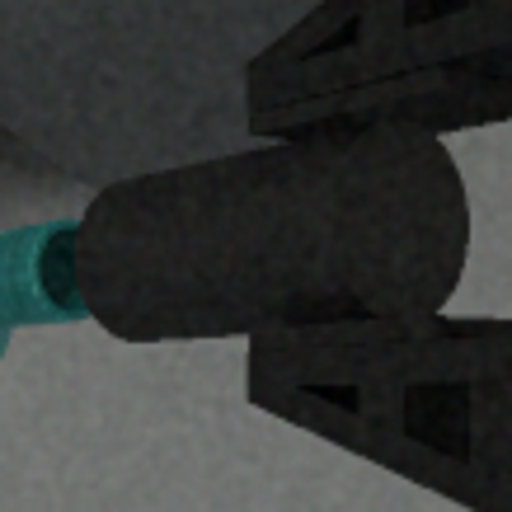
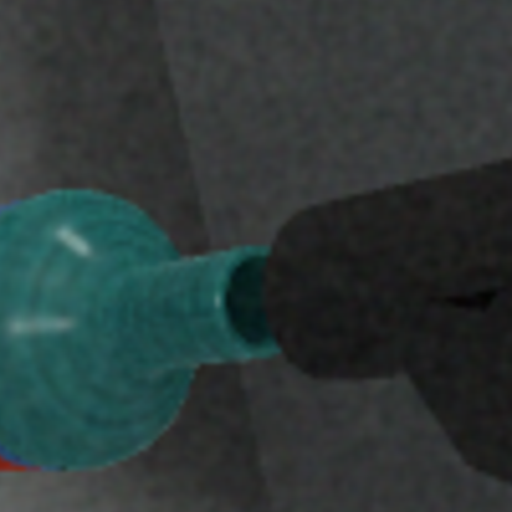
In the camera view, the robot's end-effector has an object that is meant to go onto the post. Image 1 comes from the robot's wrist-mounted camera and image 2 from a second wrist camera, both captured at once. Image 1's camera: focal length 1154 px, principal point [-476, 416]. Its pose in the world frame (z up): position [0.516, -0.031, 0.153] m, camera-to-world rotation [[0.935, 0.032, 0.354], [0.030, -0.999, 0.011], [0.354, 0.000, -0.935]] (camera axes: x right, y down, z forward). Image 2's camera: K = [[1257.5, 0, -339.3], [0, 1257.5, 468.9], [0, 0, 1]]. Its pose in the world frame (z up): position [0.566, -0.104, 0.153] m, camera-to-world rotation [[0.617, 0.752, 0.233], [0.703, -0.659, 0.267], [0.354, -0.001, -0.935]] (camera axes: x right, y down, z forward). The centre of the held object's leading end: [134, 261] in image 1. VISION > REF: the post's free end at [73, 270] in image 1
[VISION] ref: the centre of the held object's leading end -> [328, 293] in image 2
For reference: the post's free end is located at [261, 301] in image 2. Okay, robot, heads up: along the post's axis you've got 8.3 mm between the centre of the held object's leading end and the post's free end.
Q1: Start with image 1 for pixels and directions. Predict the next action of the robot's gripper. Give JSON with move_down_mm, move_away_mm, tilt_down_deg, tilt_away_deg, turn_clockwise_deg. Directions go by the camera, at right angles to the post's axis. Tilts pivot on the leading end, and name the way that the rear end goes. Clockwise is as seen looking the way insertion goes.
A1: {"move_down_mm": 0.0, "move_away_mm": -0.3, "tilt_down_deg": 0, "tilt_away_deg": 0, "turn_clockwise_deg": 0}
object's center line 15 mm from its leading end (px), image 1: [264, 242]
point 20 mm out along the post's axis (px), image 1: [231, 246]
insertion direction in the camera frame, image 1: [-0.35, 0.00, 0.94]
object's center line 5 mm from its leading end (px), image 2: [372, 286]
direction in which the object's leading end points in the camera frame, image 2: [-0.35, 0.00, 0.94]
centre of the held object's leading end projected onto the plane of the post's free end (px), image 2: [263, 303]
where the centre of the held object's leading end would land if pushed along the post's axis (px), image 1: [74, 270]
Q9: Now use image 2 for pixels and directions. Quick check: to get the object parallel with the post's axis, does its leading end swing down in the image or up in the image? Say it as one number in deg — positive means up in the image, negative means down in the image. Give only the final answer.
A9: 0
